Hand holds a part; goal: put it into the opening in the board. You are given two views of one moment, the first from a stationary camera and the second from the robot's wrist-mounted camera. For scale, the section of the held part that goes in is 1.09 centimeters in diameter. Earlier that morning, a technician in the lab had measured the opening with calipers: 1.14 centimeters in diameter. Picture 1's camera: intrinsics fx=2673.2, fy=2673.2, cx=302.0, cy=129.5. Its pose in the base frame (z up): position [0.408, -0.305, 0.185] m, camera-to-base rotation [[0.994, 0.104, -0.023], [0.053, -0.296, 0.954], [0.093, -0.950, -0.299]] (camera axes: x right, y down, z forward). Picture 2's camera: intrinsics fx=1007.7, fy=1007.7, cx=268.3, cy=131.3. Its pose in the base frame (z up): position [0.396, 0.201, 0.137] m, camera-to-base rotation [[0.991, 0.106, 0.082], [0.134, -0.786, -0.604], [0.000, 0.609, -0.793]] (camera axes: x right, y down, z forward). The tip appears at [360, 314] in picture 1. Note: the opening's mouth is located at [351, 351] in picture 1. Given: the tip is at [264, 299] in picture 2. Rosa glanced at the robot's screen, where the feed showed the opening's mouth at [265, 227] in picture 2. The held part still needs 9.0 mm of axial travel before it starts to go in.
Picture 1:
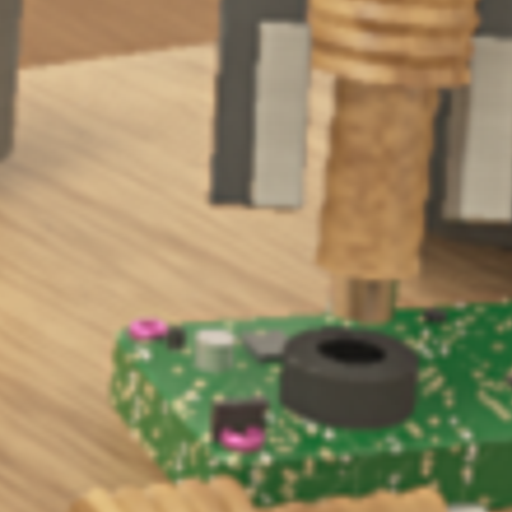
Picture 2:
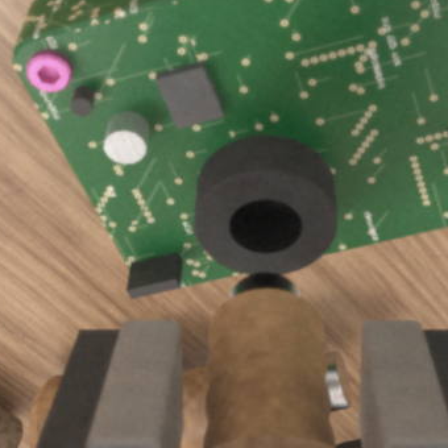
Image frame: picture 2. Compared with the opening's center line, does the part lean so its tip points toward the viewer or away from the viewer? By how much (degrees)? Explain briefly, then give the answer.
If it were straight, the part would be seen about 47° from end-on
It's seen about 40° from end-on
Its back end leans 47 - 40 = 7° toward the viewer, so its tip points away from the viewer
Answer: 7° away
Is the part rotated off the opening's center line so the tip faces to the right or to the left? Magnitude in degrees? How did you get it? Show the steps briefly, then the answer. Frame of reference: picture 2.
Tip at [264, 299]
20 mm back along its center line: [267, 395]
If it were straight, that would be at [264, 408]
The difference has a component of 3.2 px to the right
At about 7.42 px/mm, that's 3.2 / 7.42 = 0.4 mm
Its back end leans asin(0.4 / 20) = 1° that way, so its tip points to the left
Answer: 1° left
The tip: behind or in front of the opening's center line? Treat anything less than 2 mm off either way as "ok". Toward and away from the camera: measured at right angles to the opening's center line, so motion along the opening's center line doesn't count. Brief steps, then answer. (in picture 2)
Picture 2: tip at [264, 299], opening at [265, 227]
Picture 1: tip at [360, 314], opening at [351, 351]
Let g be the gap along the axis, d the offset away from picture 2's camera, and s the offset to the right in picture 2
s ≈ -0.1 mm
In picture 2 it looks 10.9 mm out along the axis: 0.68 g + 0.73 d = 10.9
In picture 1 it looks 5.9 mm out along the axis: 0.93 g - 0.37 d + 0.05 s = 5.9
Solving: g = 9.0 mm, d = 6.6 mm
Answer: Behind
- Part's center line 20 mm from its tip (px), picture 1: [374, 191]
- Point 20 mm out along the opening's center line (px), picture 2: [265, 325]
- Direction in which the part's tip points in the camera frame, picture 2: [-0.02, -0.50, 0.86]
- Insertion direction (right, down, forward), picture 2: [0.00, -0.61, 0.79]
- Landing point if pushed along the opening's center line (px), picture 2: [265, 257]
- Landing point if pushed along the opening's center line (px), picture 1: [354, 367]
